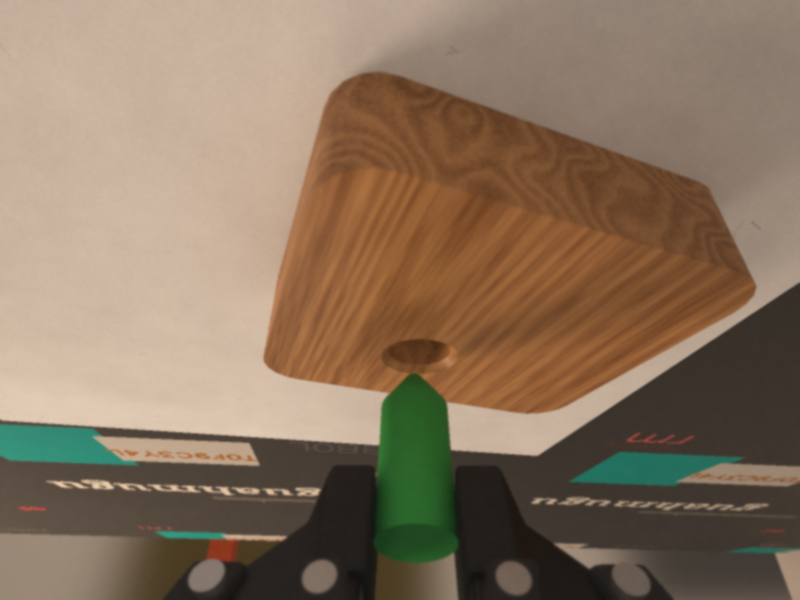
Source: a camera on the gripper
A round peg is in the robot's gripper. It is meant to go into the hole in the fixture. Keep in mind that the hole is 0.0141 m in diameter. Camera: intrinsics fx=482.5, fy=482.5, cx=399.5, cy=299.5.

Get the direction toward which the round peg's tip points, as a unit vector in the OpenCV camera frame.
[0.01, -0.62, 0.78]
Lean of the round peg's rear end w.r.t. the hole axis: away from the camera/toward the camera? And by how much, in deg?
18 deg toward
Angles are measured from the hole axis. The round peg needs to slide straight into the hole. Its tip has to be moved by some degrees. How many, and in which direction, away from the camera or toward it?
18 degrees, toward the camera.
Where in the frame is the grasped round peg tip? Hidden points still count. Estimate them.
(414, 378)
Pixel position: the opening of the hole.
(419, 357)
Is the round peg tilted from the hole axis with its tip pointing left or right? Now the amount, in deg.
0 deg
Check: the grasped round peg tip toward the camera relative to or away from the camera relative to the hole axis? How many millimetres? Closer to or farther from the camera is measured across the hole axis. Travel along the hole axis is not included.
0.9 mm away
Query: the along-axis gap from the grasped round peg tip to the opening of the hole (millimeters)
4.8
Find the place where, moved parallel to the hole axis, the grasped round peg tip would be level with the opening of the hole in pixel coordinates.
(413, 359)
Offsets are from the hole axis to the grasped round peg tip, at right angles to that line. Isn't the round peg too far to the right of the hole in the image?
No
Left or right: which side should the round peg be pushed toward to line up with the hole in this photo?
right
